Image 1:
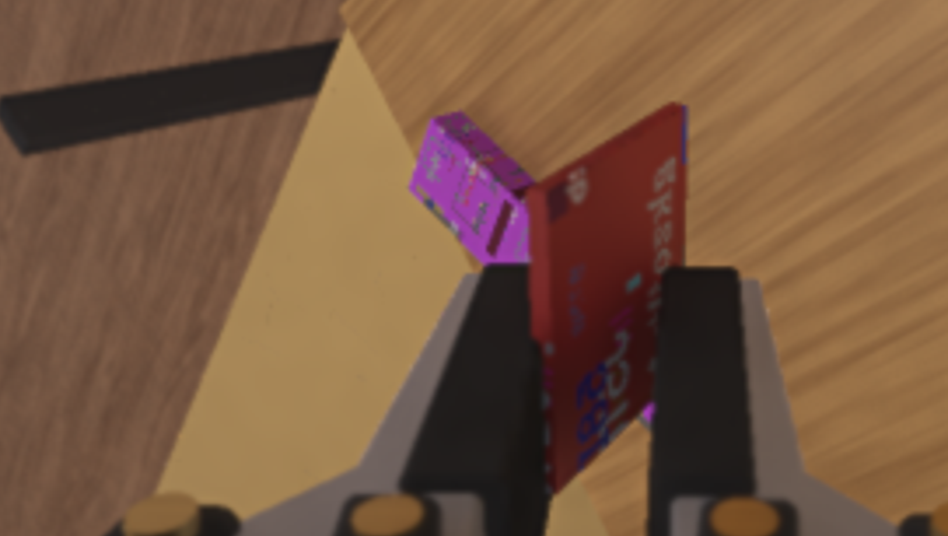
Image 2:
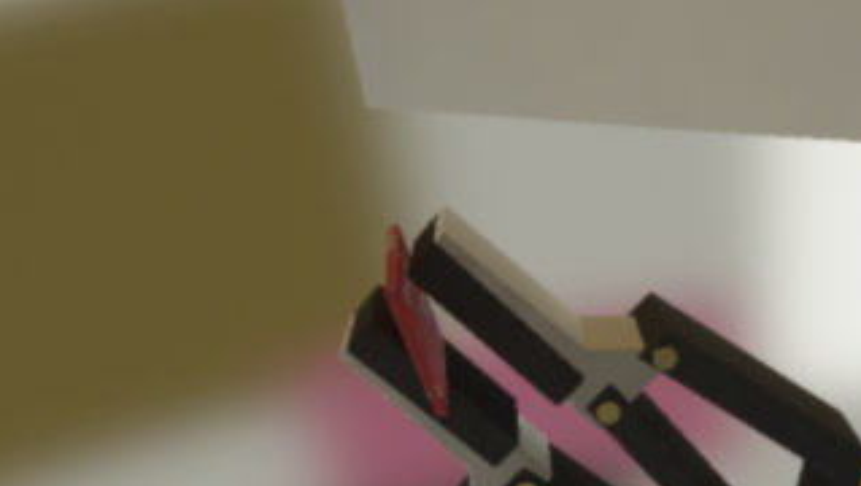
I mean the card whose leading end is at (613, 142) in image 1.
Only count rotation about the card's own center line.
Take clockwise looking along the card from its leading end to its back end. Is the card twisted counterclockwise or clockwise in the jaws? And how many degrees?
Clockwise, 29.7°
